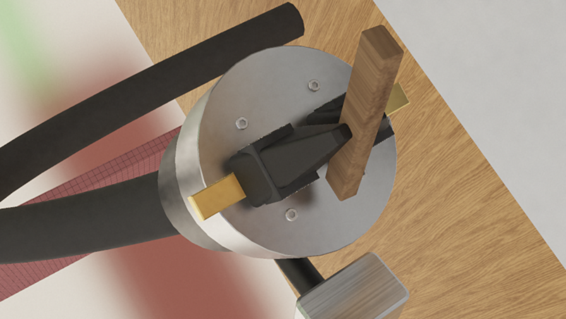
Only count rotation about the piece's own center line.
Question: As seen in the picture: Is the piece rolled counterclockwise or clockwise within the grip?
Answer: Clockwise
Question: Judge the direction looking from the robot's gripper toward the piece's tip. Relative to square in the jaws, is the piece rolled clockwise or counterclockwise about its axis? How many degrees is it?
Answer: 8° counterclockwise
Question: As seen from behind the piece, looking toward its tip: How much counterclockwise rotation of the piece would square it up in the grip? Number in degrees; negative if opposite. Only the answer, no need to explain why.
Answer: -8
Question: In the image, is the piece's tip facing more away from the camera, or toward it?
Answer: Toward
